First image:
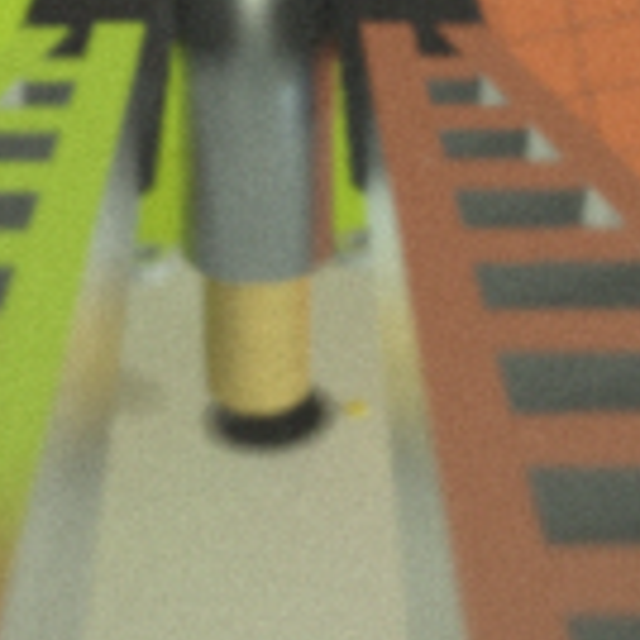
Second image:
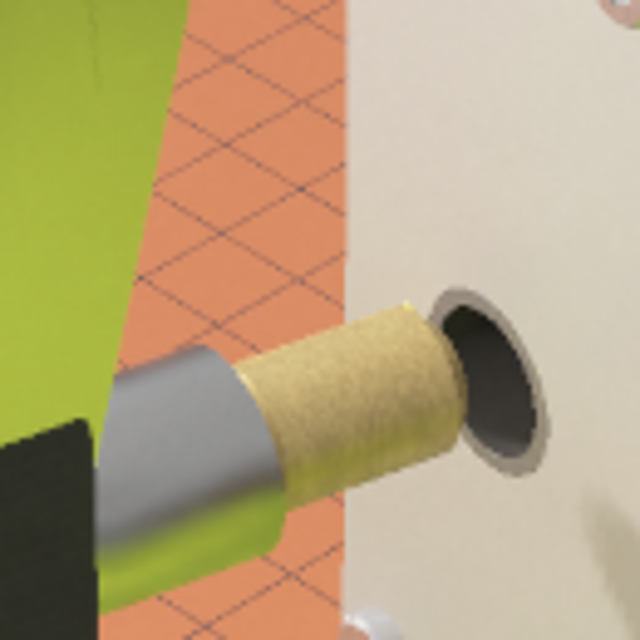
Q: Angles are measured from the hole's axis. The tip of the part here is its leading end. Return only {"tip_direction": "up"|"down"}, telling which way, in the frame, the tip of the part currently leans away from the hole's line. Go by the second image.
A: {"tip_direction": "down"}

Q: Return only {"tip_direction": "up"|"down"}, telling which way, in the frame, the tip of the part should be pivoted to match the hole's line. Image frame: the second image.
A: {"tip_direction": "up"}

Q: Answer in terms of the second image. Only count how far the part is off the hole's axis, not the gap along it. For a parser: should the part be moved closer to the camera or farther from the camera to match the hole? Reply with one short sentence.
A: It should be moved farther from the camera.

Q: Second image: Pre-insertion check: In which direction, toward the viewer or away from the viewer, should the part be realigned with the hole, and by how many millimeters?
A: Away from the viewer, 2.4 mm

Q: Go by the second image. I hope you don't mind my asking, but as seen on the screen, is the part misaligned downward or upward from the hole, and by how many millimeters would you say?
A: Upward, 1.6 mm

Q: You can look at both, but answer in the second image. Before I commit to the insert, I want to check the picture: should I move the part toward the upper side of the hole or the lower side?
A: Move it toward the lower side in the picture.

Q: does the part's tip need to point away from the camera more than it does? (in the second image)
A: yes

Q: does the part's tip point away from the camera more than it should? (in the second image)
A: no

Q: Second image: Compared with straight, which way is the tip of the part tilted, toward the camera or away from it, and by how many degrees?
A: Toward the camera, 3°
